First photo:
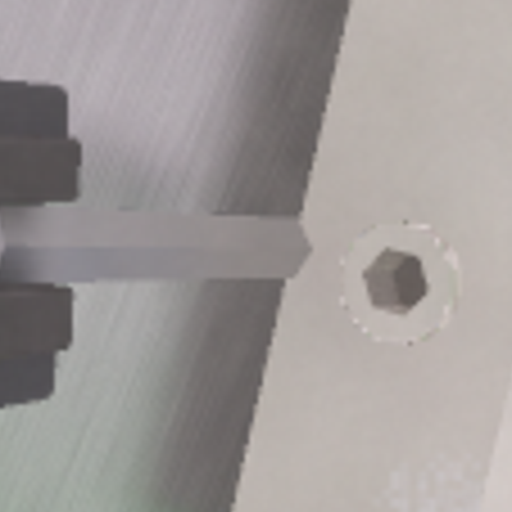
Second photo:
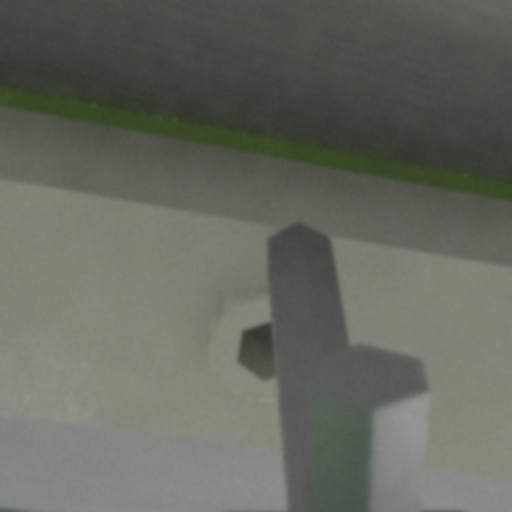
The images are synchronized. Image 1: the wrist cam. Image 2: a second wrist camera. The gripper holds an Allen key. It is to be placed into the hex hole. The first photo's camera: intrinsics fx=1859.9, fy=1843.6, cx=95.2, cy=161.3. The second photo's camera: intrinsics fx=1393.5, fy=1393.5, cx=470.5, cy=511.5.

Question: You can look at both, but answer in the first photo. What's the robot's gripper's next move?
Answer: Turn the Allen key 10° clockwise, as seen from its rear end. Move the Allen key 4.6 mm toward the bottom of the picture and 14.4 mm toward the viewer. Then push it straight in.
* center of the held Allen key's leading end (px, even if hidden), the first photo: (282, 247)
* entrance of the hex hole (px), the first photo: (395, 282)
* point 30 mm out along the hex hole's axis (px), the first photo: (300, 284)
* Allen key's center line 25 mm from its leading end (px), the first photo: (195, 245)
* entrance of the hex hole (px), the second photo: (270, 350)
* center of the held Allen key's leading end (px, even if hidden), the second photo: (298, 253)
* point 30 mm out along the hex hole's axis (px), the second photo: (280, 480)
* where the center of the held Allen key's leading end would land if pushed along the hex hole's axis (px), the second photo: (297, 245)
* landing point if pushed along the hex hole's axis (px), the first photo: (290, 247)
